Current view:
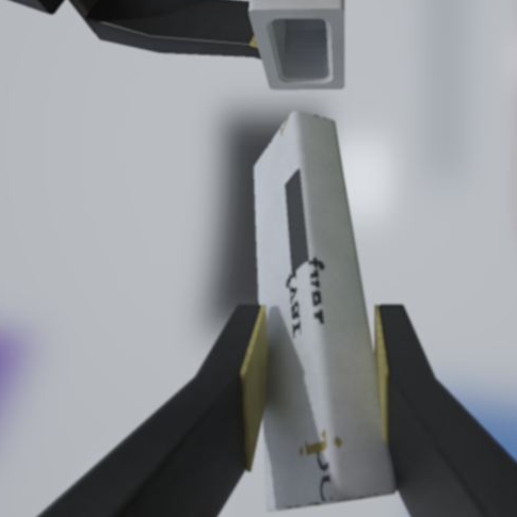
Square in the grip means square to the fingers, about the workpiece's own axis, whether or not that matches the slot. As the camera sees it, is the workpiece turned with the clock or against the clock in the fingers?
with

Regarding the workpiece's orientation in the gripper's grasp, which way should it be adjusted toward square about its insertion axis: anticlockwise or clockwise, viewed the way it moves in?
Anticlockwise

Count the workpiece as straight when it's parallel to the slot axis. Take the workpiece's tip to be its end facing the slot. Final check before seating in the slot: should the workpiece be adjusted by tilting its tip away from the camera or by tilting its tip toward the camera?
It should be adjusted by tilting its tip 14° toward the camera.

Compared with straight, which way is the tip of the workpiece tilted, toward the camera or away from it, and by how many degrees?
Away from the camera, 14°

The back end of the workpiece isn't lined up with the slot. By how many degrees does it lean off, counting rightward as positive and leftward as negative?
+6°

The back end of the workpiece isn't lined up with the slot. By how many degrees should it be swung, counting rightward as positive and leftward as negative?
-6°

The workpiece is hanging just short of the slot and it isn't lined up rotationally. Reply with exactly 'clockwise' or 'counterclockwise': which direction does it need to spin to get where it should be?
counterclockwise

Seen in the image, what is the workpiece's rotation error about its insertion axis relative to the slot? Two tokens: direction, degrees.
clockwise 31

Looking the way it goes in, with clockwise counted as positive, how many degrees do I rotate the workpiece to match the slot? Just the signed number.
-31

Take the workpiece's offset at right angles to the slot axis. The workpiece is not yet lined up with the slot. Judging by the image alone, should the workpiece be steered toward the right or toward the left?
Toward the right

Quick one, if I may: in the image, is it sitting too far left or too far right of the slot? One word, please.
left

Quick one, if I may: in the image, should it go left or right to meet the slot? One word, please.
right

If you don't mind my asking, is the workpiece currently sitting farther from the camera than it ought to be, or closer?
farther

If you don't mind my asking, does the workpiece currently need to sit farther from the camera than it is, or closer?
closer

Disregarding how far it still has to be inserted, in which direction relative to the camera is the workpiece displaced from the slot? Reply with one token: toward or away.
away
